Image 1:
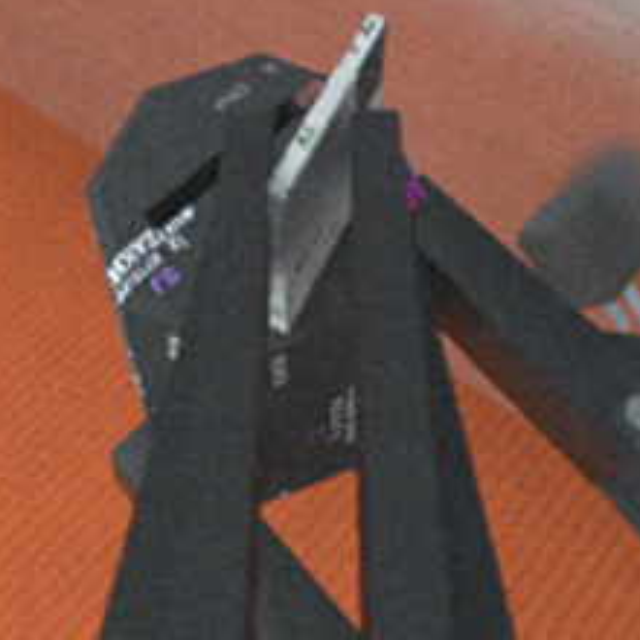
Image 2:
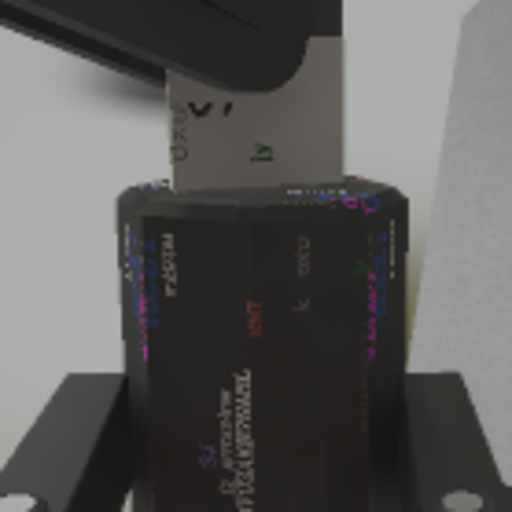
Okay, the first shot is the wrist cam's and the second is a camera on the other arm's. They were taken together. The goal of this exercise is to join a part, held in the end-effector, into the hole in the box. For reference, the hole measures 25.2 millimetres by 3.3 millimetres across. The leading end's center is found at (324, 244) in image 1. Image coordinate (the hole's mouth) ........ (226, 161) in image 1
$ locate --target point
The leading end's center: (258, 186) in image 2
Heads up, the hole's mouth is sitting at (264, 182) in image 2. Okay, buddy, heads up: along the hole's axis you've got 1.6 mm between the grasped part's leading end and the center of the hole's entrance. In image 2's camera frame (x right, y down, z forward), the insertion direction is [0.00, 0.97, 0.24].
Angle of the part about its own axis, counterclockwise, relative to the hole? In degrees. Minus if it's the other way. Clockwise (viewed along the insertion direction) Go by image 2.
+19.2
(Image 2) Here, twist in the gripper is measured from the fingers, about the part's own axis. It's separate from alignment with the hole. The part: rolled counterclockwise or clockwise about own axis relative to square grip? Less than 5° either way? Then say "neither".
clockwise
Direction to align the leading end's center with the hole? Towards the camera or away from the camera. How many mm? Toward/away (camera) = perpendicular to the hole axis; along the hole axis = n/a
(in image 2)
away, 17 mm
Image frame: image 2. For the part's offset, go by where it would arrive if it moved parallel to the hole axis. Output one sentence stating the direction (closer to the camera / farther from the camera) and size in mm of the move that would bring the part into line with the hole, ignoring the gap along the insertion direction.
Move it 17 mm farther from the camera.
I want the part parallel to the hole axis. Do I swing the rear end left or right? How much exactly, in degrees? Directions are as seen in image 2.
0.0°
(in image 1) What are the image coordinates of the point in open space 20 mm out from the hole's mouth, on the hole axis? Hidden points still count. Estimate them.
(218, 73)
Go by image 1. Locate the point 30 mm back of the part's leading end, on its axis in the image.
(328, 111)
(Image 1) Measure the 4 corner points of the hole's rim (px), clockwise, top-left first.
(141, 214), (289, 95), (307, 110), (158, 231)
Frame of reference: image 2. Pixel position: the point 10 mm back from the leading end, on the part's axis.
(257, 113)
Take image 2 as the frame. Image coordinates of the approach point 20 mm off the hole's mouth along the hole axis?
(261, 48)
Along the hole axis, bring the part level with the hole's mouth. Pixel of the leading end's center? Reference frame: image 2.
(259, 198)
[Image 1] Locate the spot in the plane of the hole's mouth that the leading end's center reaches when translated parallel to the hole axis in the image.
(324, 250)
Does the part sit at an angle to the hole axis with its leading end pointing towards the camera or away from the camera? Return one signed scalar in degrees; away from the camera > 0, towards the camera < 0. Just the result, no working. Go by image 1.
0.0
